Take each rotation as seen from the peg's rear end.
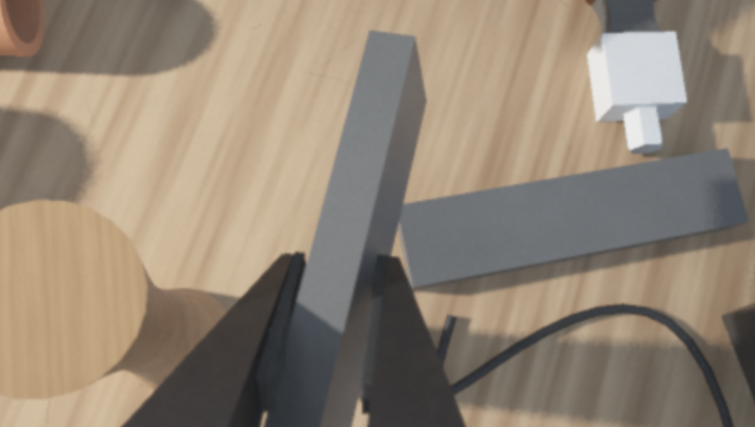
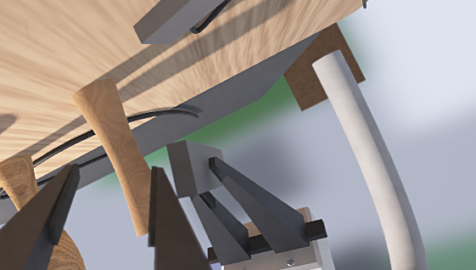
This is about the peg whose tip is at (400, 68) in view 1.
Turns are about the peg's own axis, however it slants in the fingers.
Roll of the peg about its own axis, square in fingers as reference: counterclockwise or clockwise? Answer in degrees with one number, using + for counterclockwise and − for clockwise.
6
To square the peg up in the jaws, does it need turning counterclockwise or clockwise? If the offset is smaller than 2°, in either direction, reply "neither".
clockwise
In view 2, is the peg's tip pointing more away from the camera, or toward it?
toward
